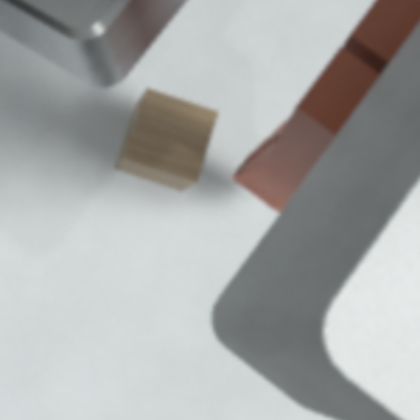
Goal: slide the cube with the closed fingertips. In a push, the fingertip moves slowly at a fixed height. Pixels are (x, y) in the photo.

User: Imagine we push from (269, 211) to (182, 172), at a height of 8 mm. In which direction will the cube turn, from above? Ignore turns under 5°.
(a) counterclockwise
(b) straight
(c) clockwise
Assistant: c
